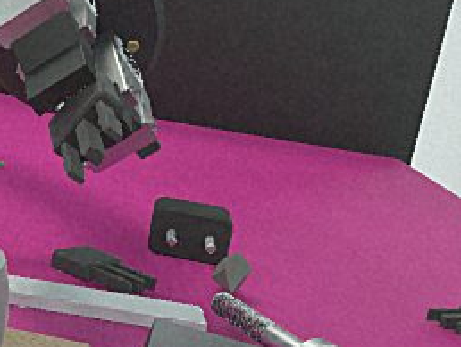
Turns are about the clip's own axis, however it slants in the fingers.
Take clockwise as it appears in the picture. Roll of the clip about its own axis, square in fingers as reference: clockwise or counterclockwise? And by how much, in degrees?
counterclockwise, 18°
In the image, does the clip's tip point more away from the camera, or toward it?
toward
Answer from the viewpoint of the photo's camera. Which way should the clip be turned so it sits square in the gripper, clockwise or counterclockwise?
clockwise
